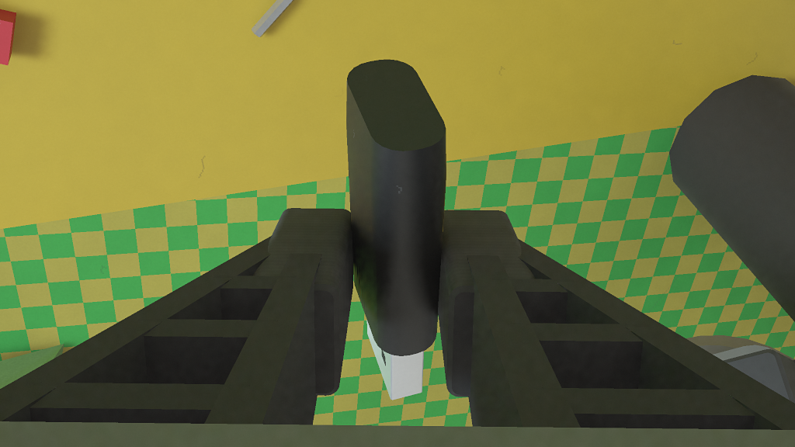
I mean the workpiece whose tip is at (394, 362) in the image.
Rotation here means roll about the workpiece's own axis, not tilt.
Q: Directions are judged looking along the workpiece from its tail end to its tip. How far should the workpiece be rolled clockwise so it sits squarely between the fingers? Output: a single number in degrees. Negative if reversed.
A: 17
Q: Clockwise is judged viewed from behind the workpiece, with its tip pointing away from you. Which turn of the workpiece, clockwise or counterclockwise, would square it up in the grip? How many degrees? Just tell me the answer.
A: Clockwise, 17°
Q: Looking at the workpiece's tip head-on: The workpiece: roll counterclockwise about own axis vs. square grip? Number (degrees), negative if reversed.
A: -17
